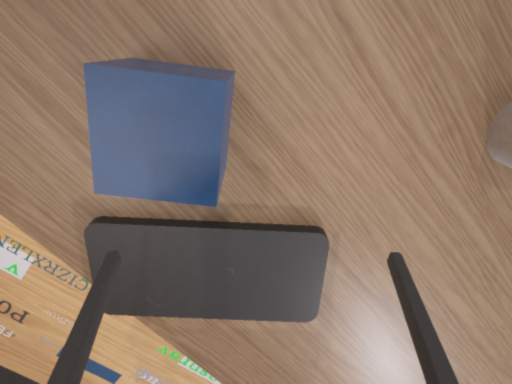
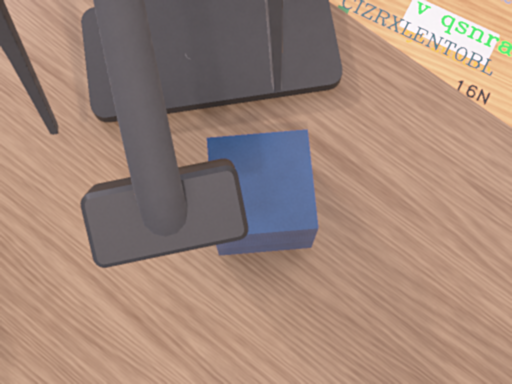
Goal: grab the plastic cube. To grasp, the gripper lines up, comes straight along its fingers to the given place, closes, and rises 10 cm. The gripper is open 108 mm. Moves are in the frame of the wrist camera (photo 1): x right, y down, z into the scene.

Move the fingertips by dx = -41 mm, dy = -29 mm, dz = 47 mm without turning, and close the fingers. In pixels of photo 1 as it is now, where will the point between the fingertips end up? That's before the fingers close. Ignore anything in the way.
(179, 186)

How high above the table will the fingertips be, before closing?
17 mm

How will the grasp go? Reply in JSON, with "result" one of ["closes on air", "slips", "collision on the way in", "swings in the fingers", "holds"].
{"result": "closes on air"}

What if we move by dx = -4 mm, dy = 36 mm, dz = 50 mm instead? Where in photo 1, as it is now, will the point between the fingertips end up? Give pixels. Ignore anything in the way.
(246, 303)

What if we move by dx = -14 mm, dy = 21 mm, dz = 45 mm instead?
(229, 277)
